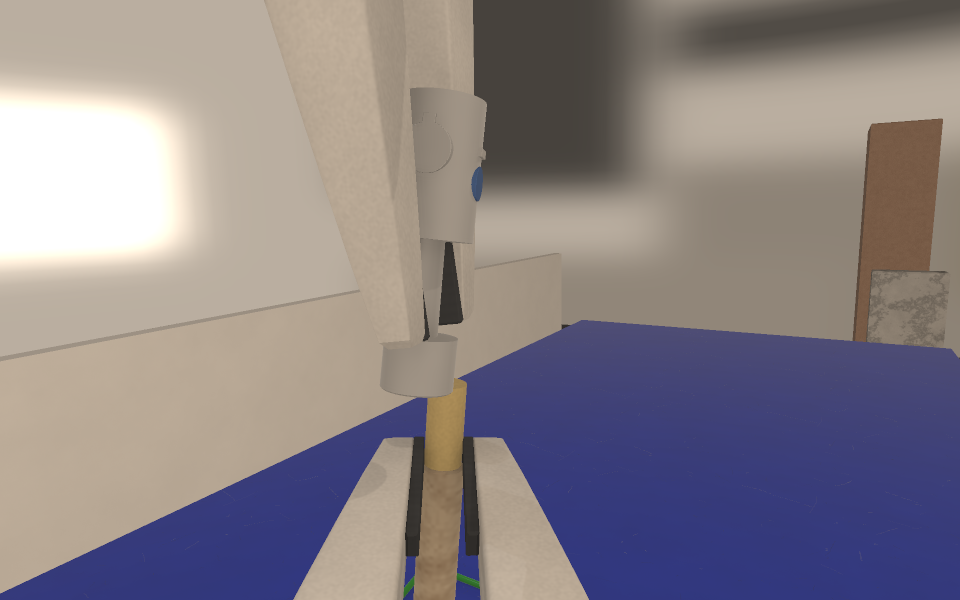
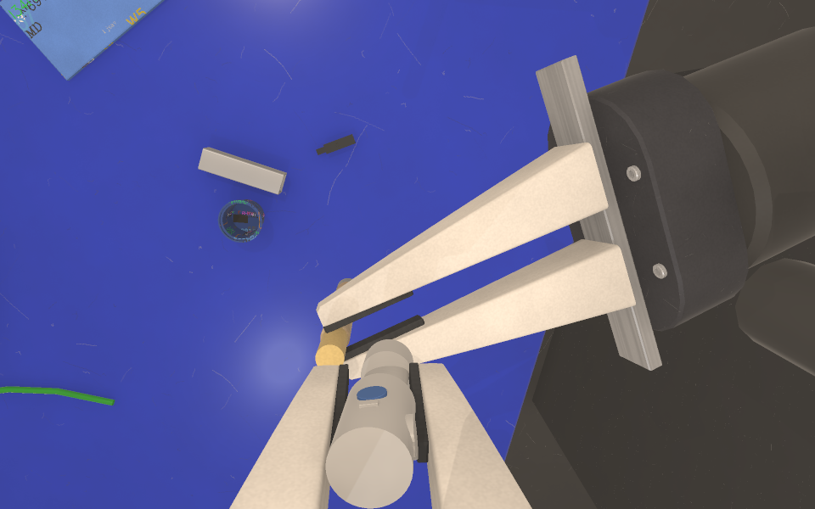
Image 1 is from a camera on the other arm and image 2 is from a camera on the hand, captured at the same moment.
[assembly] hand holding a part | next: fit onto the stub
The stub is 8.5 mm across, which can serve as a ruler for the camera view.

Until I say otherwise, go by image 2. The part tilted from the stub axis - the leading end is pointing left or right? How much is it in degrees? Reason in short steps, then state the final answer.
Leading end at [389, 362]
50 mm back along its center line: [371, 455]
If it were straight, that would be at [395, 456]
The difference has a component of 23.3 px left
At about 5.19 px/mm, that's 23.3 / 5.19 = 4.5 mm
Its rear end leans asin(4.5 / 50) = 5° that way, so its leading end points right
Answer: 5 degrees right

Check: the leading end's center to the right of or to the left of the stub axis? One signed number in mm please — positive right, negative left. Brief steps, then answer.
Leading end at [389, 362], stub at [329, 358]
Gap along the axis ≈ 3.5 mm
Pushed straight on, it lands at [388, 358]
Its miss has a component of 58.8 px right
Scale that way ≈ 3.41 px/mm
Offset = 58.8 / 3.41 = 17.2 mm
Answer: 17.2
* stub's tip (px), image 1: [447, 382]
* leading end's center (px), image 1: [416, 388]
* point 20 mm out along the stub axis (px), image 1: [453, 293]
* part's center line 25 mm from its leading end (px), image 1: [428, 258]
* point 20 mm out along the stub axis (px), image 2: [322, 386]
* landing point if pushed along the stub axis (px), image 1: [415, 406]
